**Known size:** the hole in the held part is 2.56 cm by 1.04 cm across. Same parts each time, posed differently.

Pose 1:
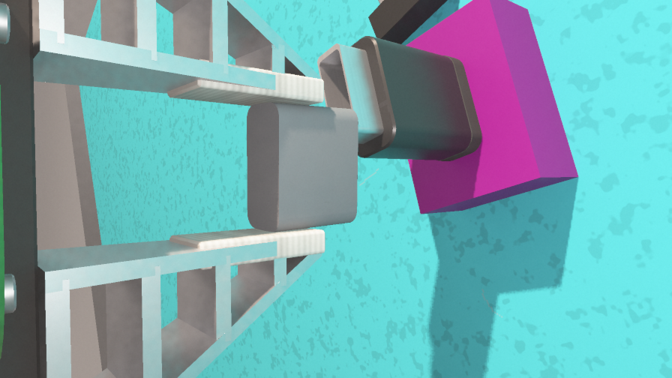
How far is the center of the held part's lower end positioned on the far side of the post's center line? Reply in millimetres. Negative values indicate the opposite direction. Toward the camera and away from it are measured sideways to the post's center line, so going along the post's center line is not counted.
-4.8
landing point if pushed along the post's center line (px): [342, 165]
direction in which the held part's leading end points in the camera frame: [0.76, -0.05, 0.64]
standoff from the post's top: 0.6 mm

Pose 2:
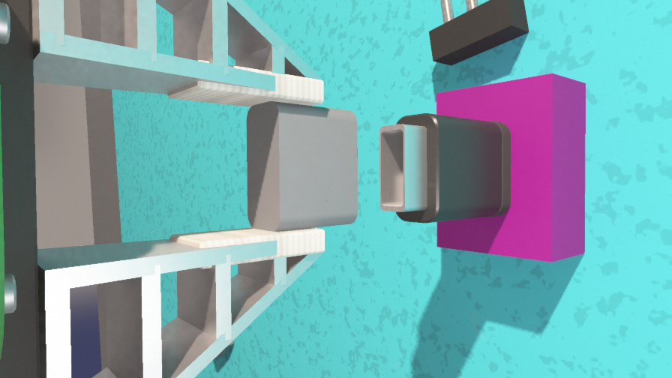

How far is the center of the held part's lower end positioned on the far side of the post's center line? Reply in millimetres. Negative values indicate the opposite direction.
0.0
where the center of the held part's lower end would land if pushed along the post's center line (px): [391, 168]
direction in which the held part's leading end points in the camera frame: [0.76, -0.02, 0.65]
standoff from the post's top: 19.8 mm

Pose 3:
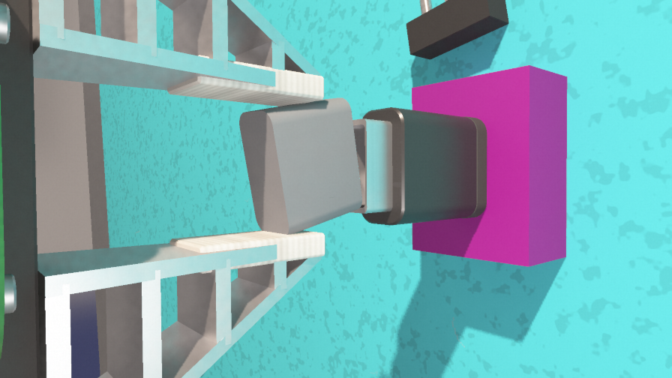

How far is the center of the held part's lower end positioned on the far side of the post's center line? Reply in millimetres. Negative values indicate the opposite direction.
0.0
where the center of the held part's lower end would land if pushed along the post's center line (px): [354, 155]
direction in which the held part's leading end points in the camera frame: [0.74, -0.24, 0.63]
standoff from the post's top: 5.3 mm

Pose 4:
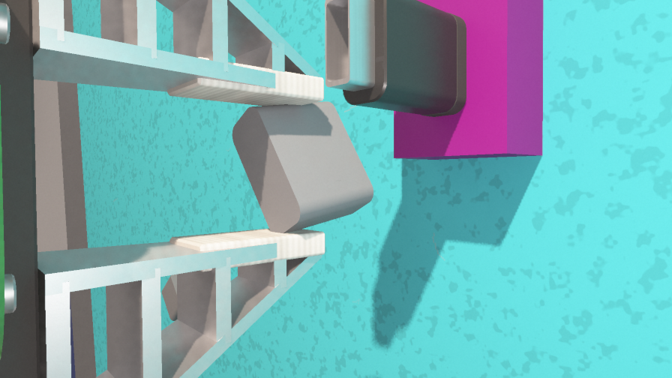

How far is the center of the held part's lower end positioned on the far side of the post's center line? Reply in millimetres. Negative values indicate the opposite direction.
-11.5
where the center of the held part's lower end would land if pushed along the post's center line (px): [348, 158]
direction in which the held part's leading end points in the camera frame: [0.72, -0.17, 0.67]
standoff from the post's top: 3.8 mm

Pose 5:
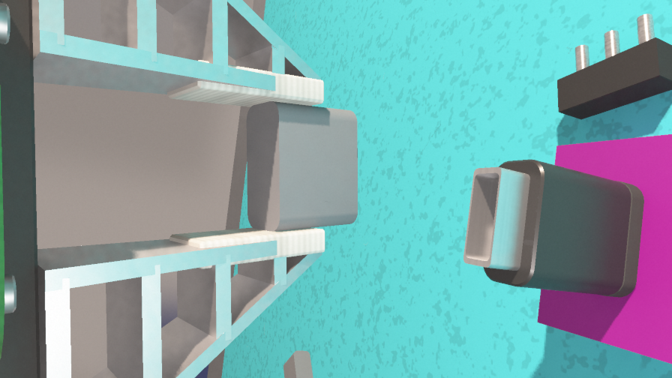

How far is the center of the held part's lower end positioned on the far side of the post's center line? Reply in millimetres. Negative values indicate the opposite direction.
+19.8
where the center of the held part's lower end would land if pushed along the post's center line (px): [438, 187]
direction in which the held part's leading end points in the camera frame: [0.76, -0.02, 0.65]
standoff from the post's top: 32.2 mm

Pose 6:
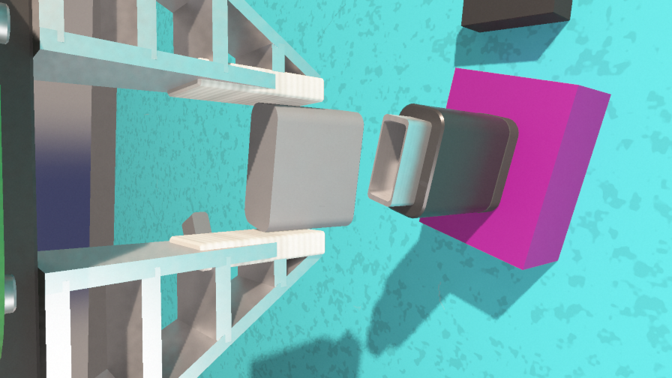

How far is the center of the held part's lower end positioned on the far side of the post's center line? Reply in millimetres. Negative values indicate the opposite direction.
+0.6
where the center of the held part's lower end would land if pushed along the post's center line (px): [385, 168]
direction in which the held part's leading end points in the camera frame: [0.82, -0.02, 0.57]
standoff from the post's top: 15.8 mm

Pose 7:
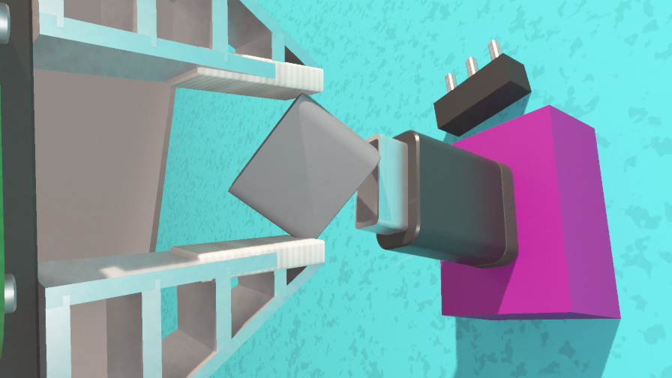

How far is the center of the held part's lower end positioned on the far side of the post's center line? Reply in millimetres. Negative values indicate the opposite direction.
-2.3
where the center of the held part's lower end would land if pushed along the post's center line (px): [366, 203]
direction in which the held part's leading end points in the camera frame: [0.78, 0.58, 0.22]
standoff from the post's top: 7.8 mm

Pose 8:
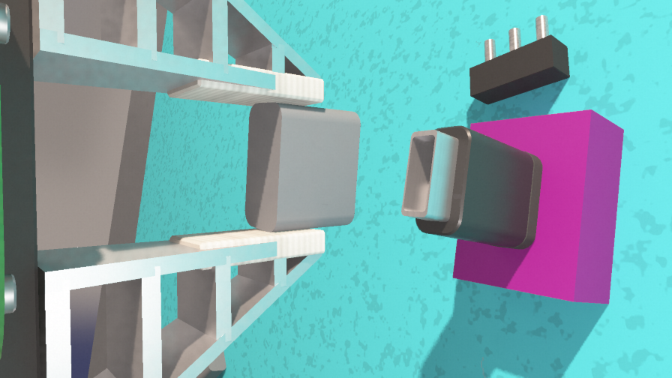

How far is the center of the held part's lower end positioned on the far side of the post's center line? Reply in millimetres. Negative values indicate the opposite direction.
+4.4
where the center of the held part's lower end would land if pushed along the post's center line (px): [404, 184]
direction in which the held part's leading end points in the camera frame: [0.76, -0.02, 0.65]
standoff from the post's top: 24.4 mm
